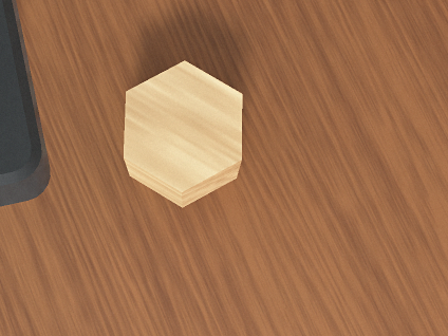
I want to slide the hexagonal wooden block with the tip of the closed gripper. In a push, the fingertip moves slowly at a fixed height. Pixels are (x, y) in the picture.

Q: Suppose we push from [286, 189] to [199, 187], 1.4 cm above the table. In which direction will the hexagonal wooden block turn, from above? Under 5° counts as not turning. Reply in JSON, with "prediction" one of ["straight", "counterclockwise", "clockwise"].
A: {"prediction": "clockwise"}

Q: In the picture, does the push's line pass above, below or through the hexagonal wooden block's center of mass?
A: Below it
